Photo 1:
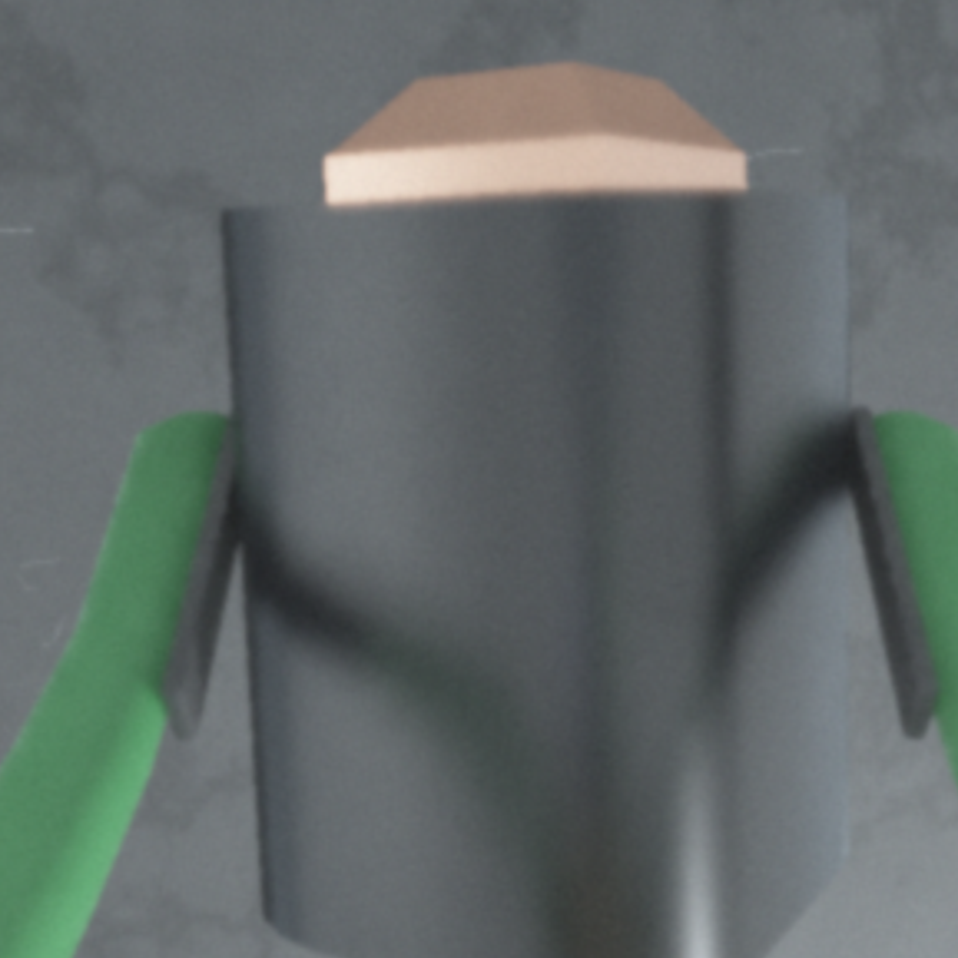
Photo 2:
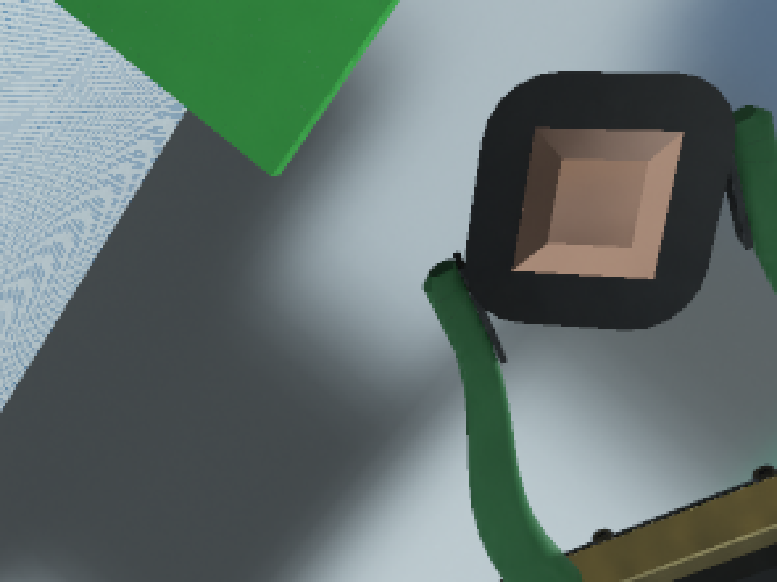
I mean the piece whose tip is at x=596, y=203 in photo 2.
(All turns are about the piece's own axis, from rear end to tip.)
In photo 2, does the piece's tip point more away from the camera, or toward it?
toward
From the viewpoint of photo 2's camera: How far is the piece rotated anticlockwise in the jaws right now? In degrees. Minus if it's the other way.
-31.1
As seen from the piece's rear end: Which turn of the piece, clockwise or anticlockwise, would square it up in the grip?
clockwise
